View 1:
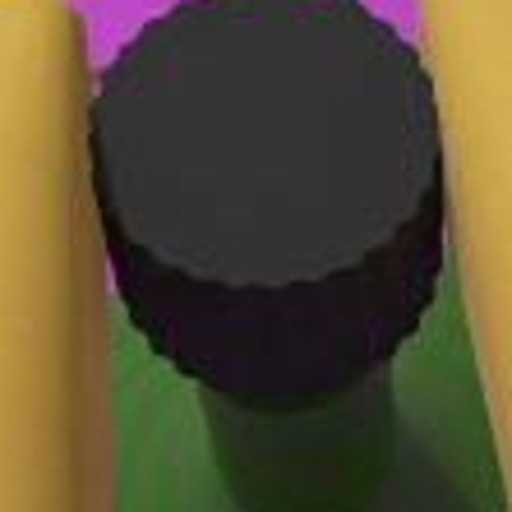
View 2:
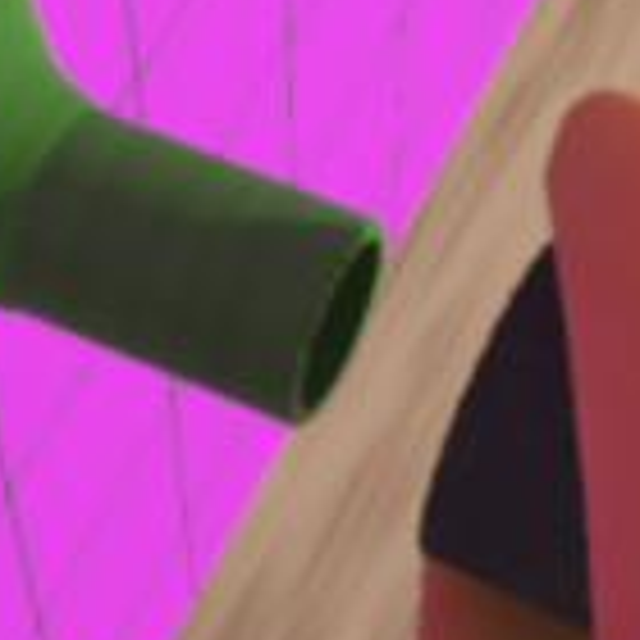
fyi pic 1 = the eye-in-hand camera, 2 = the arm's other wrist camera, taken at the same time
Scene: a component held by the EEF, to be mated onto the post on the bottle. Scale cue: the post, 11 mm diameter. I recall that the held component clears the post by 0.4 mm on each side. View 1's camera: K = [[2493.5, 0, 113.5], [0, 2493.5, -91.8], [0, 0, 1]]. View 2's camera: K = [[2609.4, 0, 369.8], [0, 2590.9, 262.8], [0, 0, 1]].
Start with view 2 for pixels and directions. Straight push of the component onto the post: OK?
Yes. It's lined up and straight, so slide it straight on.
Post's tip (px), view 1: (285, 322)
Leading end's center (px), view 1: (277, 248)
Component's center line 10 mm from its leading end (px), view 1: (265, 148)
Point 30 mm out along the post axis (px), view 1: (233, 9)
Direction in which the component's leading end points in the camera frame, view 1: [0.11, 0.59, 0.80]
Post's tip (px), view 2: (340, 324)
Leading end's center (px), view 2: (495, 392)
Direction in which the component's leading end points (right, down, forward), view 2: [-0.89, -0.39, 0.22]
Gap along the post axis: 8.2 mm
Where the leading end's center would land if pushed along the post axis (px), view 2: (340, 328)
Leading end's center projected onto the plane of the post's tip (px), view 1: (289, 322)
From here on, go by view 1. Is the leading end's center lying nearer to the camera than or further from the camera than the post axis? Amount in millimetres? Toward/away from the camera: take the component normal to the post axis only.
0.0 mm
